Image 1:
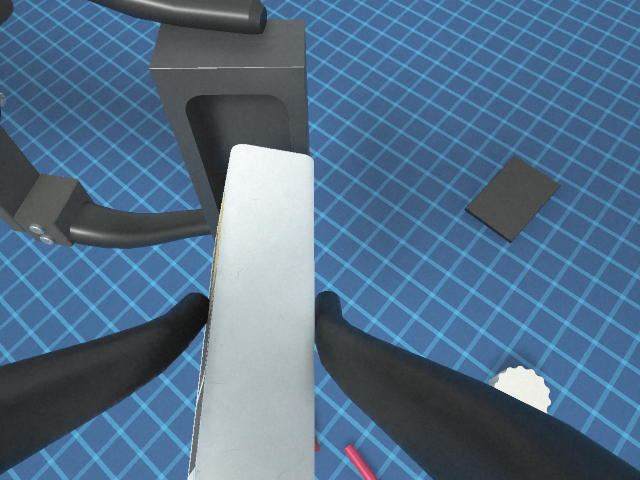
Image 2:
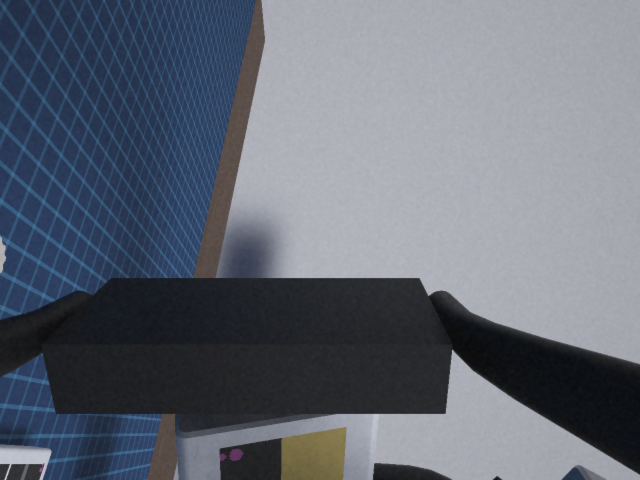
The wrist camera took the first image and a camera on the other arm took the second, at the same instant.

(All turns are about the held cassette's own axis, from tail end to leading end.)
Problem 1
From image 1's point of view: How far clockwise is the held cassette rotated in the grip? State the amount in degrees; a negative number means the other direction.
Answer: 16
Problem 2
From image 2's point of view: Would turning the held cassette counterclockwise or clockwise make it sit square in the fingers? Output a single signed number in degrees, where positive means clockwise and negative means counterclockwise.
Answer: 16
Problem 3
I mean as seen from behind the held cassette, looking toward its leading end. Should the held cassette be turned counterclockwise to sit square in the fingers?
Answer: yes
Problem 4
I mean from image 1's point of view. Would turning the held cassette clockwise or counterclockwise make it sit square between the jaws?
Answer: counterclockwise
